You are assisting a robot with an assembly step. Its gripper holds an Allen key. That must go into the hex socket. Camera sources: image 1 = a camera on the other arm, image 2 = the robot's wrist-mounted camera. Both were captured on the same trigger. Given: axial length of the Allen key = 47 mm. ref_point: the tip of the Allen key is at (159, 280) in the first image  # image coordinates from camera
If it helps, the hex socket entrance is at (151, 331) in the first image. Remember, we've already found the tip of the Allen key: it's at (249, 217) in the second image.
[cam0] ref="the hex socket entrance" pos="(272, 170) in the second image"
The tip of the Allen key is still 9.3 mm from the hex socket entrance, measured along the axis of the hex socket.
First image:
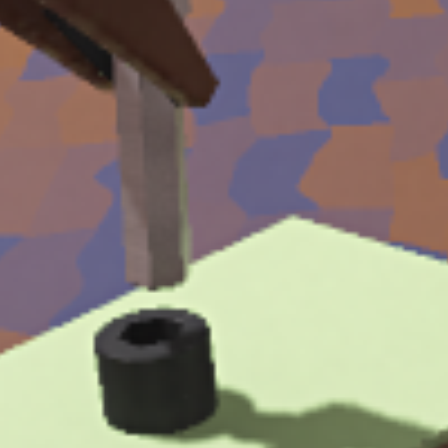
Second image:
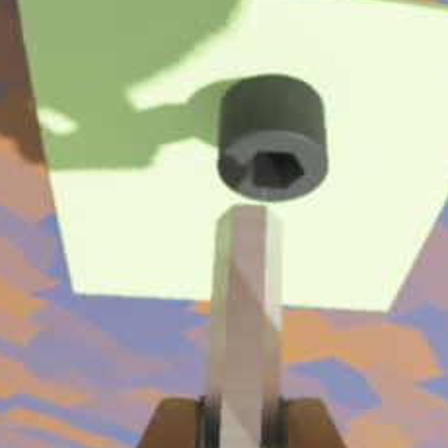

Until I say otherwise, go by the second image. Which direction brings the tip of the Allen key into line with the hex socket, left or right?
right
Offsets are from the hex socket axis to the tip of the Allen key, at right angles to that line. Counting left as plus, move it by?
-3.5 mm
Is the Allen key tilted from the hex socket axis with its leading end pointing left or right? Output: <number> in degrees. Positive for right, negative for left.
1
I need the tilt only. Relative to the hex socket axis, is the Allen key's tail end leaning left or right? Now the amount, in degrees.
1° left
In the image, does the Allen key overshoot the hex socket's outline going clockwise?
No.
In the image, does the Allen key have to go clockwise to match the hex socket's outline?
Yes.
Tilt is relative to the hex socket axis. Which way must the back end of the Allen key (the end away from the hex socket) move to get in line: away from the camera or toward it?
Toward it
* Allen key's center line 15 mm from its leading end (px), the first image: (154, 182)
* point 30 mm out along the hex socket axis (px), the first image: (125, 143)
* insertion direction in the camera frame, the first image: [0.10, 0.91, 0.41]
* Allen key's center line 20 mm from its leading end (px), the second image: (244, 345)
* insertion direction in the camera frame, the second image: [0.02, -0.89, 0.46]
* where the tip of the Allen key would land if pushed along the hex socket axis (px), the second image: (250, 169)
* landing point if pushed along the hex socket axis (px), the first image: (166, 337)
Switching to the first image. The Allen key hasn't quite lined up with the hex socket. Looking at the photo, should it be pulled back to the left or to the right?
It should be pulled back to the left.
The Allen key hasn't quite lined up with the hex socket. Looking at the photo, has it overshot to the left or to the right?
It has overshot to the right.
